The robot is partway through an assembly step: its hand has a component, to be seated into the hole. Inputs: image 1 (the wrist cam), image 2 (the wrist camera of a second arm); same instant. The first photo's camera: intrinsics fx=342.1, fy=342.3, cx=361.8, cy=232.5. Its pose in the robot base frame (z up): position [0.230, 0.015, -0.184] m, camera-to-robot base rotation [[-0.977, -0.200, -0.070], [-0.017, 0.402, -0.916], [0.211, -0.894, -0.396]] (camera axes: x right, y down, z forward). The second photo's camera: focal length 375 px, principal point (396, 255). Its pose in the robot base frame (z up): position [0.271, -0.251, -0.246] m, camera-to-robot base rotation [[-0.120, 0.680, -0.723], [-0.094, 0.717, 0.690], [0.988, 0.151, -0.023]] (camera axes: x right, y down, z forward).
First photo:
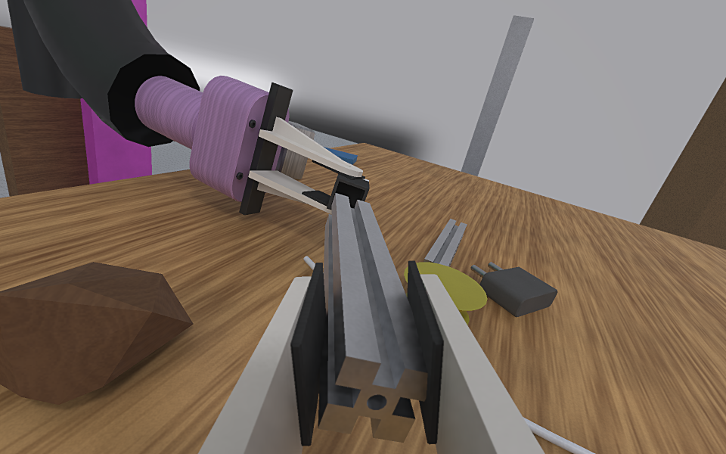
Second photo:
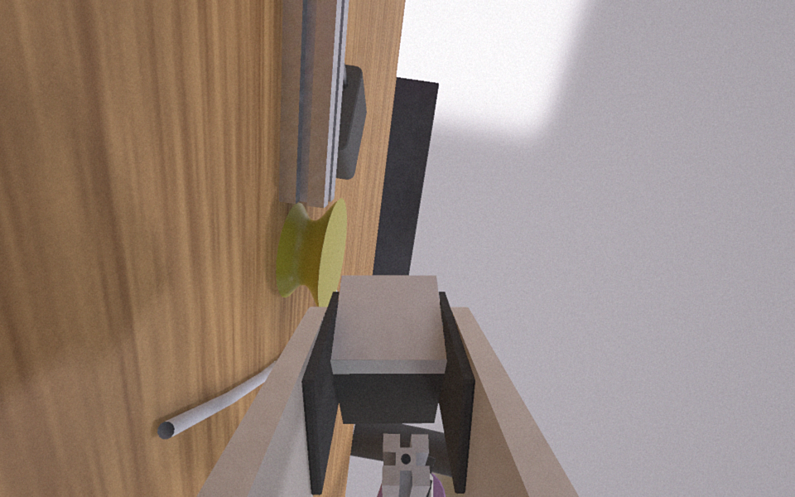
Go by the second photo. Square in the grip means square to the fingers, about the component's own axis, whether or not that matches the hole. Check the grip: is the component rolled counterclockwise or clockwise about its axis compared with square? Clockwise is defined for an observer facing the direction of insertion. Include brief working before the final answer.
Across its tip, its midline runs from (382, 458) to (429, 459)
Square in the fingers, that would run from (384, 449) to (428, 468)
So it's rolled about 20° clockwise
Answer: clockwise
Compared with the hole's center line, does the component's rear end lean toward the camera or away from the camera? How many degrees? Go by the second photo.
5° away
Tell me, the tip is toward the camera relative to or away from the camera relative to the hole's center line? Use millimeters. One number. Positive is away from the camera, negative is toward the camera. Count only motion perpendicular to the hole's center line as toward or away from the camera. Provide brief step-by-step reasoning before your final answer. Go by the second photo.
The second photo: tip at (405, 458), hole at (388, 382)
The first photo: tip at (347, 214), hole at (347, 198)
Let g be the gap along the axis, d the offset away from the second photo's camera, and s the offset to the right in the second photo
s ≈ 5.5 mm
In the second photo it looks 23.5 mm out along the axis: 0.47 g - 0.88 d + 0.06 s = 23.5
In the first photo it looks 0.9 mm across the axis (right is positive): 0.99 d + 0.1 s = 0.9
Solving: g = 50.0 mm, d = 0.4 mm
Answer: 0.4
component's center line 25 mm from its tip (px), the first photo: (350, 236)
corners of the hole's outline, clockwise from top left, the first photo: (339, 181), (365, 190), (356, 215), (330, 206)
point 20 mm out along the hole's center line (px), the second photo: (388, 419)
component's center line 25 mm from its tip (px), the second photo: (403, 475)
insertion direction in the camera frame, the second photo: [0.02, -0.73, -0.69]
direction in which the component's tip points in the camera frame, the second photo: [0.01, -0.66, -0.75]
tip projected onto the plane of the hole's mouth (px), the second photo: (413, 381)
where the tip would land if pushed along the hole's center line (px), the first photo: (351, 189)
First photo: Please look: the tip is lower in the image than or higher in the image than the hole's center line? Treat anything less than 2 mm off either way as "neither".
higher
